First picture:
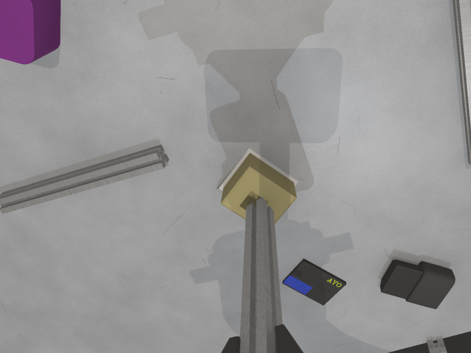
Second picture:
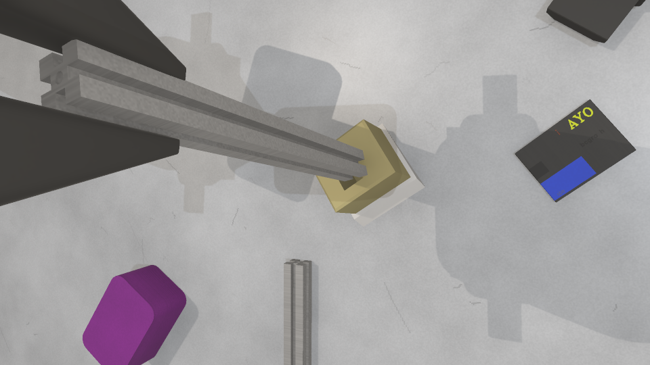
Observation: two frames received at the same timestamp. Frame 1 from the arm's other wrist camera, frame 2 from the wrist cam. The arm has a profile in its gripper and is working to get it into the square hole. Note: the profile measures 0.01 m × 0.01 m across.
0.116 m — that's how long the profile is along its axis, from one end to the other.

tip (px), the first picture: [260, 208]
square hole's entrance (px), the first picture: [253, 203]
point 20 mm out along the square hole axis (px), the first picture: [253, 222]
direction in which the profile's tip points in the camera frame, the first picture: [0.05, -0.39, 0.92]
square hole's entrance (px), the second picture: [348, 172]
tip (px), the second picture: [353, 166]
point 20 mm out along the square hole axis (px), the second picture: [325, 166]
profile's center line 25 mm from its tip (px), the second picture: [324, 157]
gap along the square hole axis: 0.2 cm
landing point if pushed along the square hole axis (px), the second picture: [355, 166]
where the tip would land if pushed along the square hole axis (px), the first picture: [259, 207]
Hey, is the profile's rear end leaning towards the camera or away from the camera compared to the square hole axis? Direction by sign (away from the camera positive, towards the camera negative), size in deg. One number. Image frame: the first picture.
0
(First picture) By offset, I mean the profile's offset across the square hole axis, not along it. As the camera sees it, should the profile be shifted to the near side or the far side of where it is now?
the near side
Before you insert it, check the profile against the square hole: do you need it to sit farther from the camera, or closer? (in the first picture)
Closer
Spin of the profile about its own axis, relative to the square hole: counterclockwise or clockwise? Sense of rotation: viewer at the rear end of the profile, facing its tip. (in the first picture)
clockwise
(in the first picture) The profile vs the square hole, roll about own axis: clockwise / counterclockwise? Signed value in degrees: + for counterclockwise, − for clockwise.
-19
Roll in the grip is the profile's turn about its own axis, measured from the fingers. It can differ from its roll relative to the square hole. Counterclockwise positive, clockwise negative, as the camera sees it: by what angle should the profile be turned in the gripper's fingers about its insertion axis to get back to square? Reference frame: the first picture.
-16°
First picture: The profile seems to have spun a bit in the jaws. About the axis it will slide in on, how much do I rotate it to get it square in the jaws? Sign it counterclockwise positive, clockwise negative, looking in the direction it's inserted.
-16°
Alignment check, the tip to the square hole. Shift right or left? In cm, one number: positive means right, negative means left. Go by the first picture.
-0.3
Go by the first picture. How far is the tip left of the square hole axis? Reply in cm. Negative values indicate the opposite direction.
-0.3
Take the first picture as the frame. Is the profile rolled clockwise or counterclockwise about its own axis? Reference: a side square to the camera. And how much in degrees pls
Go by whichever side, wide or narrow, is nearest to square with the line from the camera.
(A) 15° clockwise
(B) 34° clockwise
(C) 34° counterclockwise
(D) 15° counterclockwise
C
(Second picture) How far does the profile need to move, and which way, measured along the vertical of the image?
3 mm toward the bottom
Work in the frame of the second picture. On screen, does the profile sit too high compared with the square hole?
Yes
